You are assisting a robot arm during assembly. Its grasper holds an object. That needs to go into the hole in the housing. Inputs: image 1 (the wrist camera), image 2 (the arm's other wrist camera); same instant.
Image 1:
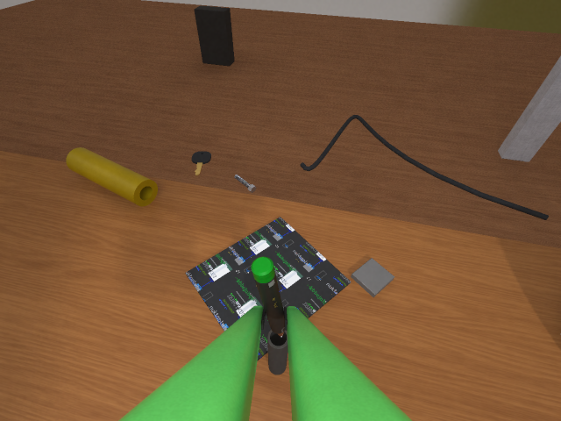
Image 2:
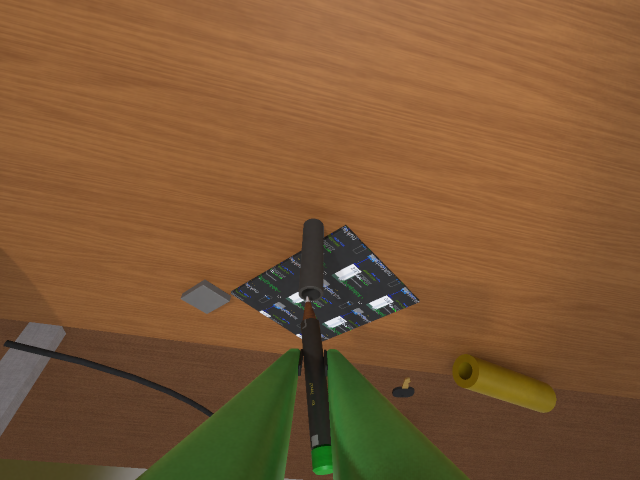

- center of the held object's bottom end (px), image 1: (281, 336)
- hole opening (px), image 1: (278, 337)
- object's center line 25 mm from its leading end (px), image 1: (277, 320)
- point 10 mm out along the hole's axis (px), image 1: (278, 331)
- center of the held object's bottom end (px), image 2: (307, 296)
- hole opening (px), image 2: (310, 294)
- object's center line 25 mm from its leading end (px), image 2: (311, 334)
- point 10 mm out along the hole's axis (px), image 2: (310, 308)
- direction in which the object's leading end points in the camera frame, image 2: [-0.11, -0.68, 0.72]
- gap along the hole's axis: 1.9 mm
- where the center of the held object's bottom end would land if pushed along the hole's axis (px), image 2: (307, 294)
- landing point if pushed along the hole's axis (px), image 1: (281, 337)
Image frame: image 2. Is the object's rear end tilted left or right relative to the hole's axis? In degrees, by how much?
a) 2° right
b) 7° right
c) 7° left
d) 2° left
b
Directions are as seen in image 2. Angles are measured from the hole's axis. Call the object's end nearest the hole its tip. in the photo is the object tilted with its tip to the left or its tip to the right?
left
